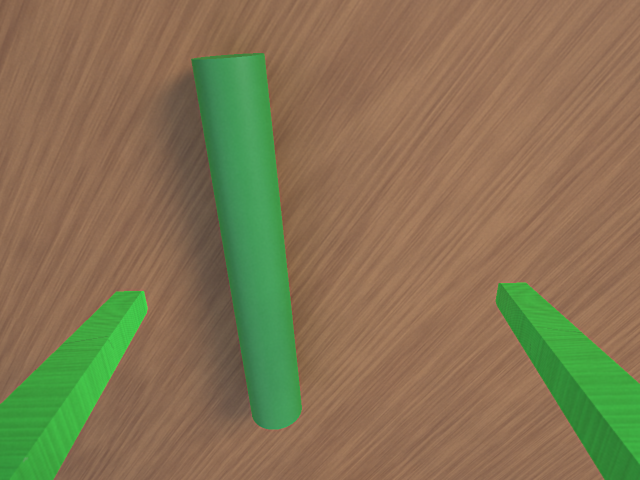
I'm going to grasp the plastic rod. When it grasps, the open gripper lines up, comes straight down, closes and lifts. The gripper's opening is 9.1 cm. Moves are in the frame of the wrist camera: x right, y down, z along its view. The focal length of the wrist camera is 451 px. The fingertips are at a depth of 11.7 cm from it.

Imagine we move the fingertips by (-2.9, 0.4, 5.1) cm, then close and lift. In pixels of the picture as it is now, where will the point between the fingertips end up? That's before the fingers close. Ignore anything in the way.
(242, 289)

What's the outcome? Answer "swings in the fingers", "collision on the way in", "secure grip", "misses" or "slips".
misses
